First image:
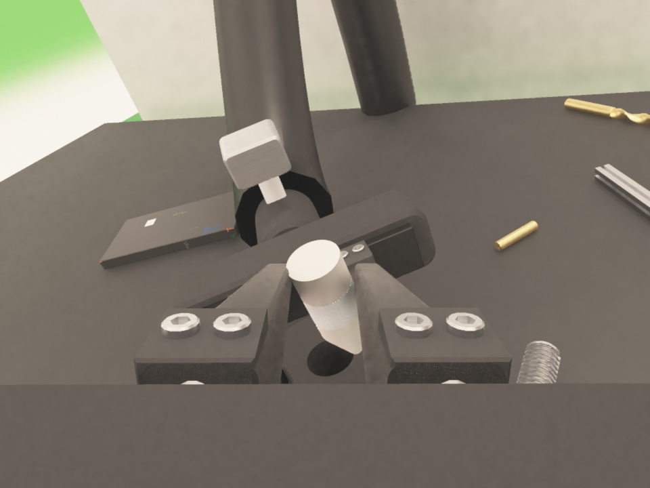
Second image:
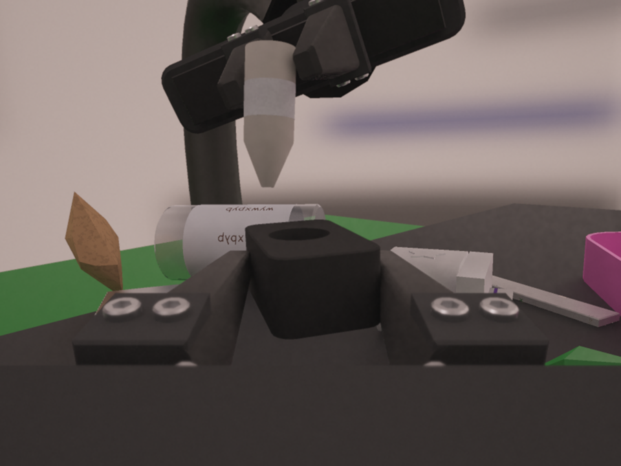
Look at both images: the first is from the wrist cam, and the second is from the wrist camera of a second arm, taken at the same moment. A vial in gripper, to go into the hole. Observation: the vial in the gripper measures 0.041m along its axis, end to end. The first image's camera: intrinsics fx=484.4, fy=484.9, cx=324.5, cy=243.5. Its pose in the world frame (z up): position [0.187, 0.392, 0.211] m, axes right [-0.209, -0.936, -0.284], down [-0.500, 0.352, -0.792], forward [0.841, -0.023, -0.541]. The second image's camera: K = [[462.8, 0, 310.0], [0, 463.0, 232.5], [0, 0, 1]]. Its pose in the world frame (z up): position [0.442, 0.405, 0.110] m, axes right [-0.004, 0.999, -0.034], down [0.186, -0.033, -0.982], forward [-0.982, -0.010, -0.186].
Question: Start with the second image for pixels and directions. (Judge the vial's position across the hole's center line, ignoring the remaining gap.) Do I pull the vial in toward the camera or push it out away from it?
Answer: Pull it in toward the camera, 14.1 mm.
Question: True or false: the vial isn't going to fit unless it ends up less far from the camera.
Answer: True
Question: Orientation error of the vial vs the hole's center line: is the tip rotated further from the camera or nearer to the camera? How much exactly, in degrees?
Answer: 6° nearer
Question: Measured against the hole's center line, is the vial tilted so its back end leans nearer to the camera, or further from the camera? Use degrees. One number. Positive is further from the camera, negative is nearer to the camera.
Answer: 6
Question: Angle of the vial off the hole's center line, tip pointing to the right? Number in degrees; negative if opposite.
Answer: -4
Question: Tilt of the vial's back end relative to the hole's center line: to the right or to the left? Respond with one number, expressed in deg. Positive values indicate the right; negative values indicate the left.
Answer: 4
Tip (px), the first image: x=356, y=349
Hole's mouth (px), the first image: x=330, y=356
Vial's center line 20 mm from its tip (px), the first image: x=337, y=310
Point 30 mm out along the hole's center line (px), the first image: x=304, y=294
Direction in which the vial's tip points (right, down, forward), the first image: [0.32, 0.71, 0.62]
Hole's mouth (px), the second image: x=299, y=233
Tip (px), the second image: x=267, y=187
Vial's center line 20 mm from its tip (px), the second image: x=269, y=121
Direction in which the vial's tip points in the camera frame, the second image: [-0.03, 1.00, 0.09]
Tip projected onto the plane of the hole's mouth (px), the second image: x=269, y=226
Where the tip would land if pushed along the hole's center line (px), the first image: x=365, y=373
